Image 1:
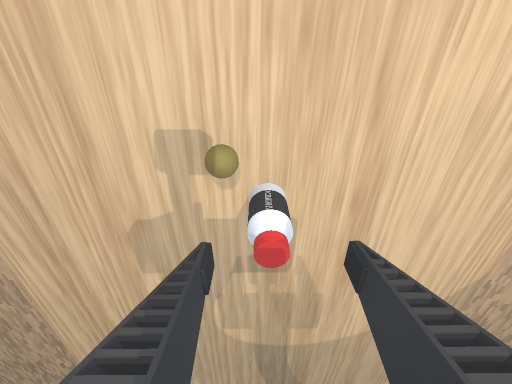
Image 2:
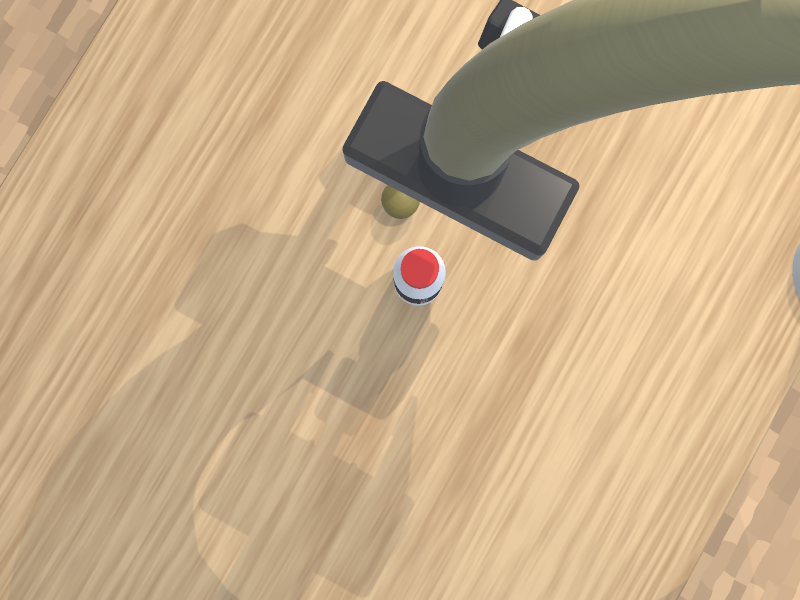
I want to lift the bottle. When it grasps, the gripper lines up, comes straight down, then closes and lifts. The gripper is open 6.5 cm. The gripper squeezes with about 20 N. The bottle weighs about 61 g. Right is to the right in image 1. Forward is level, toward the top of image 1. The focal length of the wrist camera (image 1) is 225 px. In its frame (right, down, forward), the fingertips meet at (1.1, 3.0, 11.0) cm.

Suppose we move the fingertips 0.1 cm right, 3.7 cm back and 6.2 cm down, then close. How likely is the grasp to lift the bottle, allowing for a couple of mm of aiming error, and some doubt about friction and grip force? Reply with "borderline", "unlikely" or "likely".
likely

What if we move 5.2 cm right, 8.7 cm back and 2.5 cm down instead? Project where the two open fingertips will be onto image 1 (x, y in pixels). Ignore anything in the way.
(296, 313) and (380, 312)

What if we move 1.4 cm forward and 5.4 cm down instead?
(224, 179) and (322, 178)

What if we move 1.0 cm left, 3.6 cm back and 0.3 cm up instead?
(200, 306) and (316, 305)

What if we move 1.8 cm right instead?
(249, 254) and (382, 252)
